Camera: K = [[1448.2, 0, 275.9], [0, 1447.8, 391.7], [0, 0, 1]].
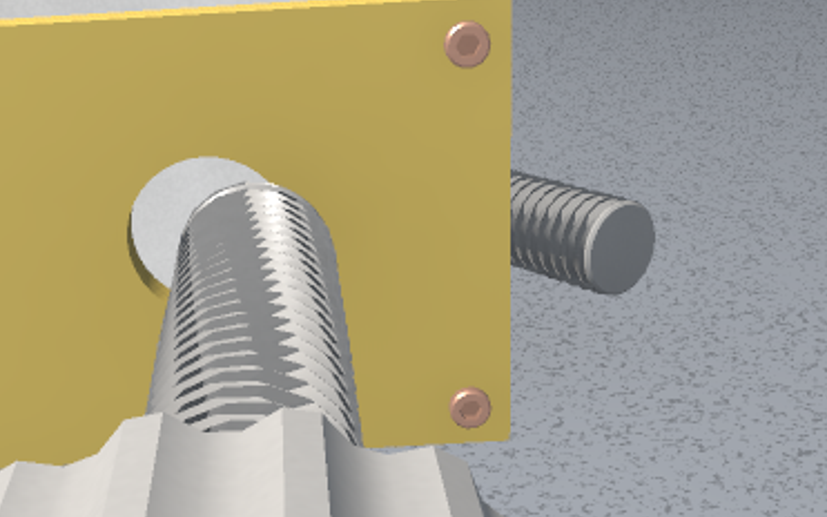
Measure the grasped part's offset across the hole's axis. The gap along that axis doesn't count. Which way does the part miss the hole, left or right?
right
